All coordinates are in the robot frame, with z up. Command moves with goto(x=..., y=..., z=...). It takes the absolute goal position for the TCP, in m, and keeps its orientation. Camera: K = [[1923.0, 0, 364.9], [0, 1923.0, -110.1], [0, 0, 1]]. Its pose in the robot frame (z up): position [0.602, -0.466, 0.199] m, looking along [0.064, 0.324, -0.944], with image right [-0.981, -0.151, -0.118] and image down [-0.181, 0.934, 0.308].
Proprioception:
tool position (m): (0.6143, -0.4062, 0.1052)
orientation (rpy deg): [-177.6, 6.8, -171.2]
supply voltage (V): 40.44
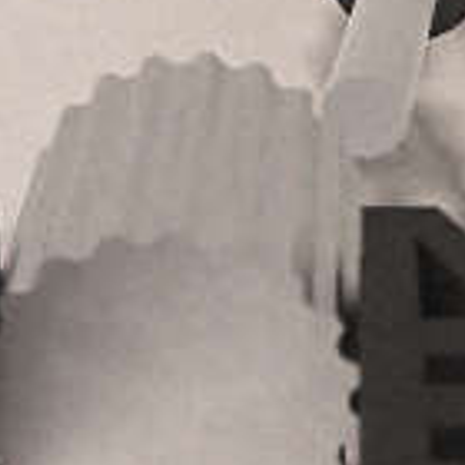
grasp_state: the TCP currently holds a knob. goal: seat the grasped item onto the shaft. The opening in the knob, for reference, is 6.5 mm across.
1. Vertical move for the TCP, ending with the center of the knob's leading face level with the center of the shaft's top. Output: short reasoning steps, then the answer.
Now at (0.6143, -0.4062, 0.1052)
Move by (0.0000, 0.0000, -0.0132)
x: 0.6143 + 0.0000 = 0.6143
y: -0.4062 + 0.0000 = -0.4062
z: 0.1052 - 0.0132 = 0.0920
Final answer: goto(x=0.6143, y=-0.4062, z=0.0920)
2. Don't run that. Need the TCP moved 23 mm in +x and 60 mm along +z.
goto(x=0.6373, y=-0.4062, z=0.1652)
